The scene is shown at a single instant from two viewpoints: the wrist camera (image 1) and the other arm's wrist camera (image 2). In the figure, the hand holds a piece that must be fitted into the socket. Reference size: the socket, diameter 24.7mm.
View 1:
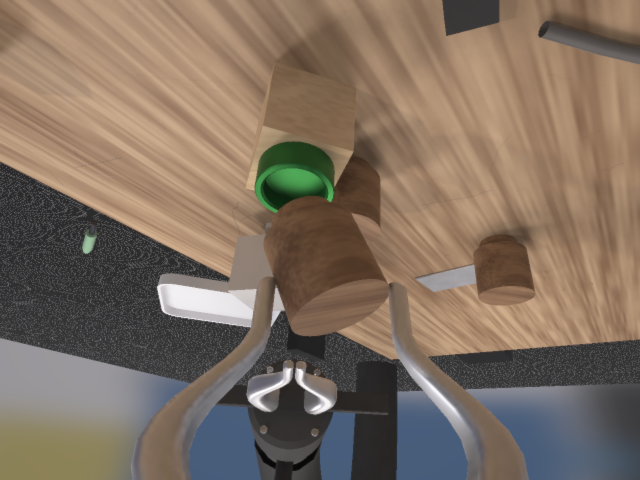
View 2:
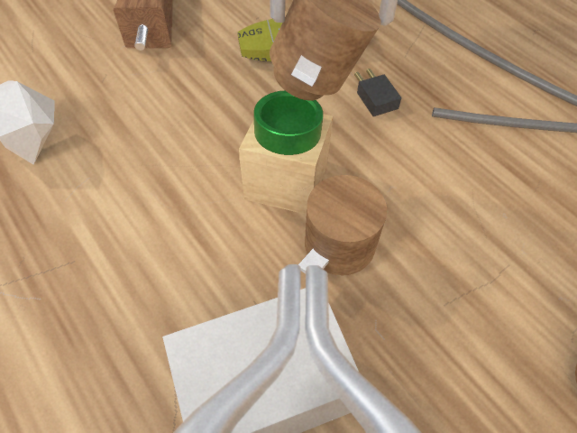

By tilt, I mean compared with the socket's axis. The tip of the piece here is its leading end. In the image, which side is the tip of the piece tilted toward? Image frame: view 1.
Left

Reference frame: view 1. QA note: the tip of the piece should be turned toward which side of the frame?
Right

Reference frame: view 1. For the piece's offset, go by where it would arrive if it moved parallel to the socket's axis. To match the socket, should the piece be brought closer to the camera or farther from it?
Farther

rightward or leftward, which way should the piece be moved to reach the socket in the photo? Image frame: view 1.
leftward
